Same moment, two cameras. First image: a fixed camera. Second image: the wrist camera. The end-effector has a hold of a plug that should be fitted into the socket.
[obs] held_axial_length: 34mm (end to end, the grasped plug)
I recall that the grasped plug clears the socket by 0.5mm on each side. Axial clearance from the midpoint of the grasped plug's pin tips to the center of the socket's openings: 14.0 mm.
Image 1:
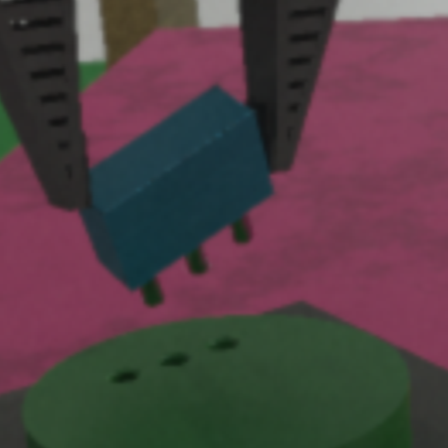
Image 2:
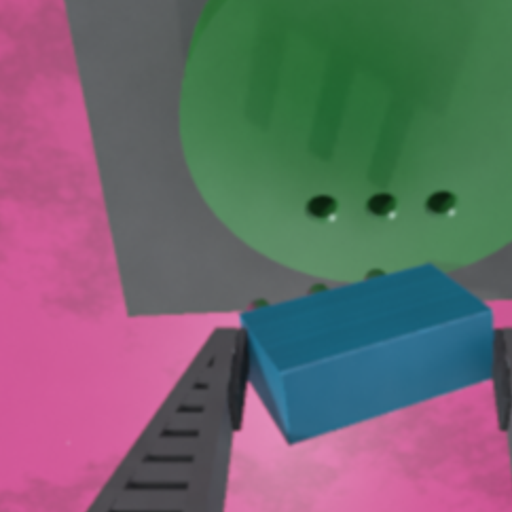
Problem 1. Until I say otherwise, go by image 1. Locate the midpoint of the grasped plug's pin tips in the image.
(199, 267)
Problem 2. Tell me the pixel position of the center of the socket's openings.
(173, 359)
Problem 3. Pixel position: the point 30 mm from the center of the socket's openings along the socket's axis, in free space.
(158, 221)
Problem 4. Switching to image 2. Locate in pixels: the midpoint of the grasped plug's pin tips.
(318, 294)
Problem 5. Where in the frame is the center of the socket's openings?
(382, 206)
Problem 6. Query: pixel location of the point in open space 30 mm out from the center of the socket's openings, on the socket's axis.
(398, 312)
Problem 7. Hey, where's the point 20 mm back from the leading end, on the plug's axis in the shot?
(359, 338)
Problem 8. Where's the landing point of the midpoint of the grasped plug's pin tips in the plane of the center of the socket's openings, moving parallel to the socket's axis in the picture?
(316, 247)
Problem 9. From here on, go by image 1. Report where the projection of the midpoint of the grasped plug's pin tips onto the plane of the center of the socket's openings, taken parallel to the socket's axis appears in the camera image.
(205, 329)
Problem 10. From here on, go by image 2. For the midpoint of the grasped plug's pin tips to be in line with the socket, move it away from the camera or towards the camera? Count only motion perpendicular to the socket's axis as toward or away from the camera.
Towards
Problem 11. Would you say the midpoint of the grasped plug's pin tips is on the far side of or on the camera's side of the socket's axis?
Far side
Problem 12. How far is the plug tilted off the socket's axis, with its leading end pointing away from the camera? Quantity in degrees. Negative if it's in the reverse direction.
17
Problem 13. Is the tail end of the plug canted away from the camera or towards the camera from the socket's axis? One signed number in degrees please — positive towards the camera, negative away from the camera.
17
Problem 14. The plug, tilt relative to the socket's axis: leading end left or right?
Left
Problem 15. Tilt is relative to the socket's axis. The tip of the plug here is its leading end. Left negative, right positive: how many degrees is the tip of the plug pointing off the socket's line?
-21°
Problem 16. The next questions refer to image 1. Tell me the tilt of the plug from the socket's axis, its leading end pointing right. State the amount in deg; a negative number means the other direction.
9
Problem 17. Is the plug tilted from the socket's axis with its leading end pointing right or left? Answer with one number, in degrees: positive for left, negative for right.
-9
